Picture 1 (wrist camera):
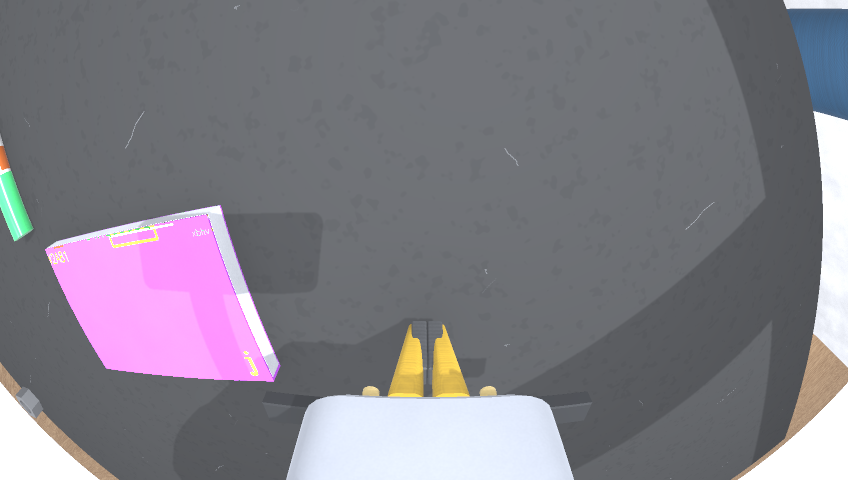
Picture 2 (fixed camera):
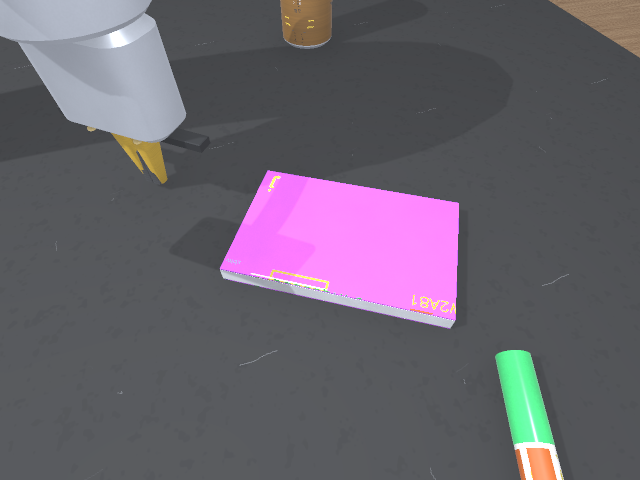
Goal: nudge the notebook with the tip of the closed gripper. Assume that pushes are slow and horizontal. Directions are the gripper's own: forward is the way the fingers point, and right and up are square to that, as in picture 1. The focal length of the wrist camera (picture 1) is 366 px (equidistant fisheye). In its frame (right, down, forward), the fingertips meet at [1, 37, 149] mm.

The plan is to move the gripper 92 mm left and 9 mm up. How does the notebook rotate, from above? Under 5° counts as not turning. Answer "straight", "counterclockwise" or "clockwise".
straight

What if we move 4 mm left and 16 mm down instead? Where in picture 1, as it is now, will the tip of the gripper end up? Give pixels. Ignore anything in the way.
[416, 355]
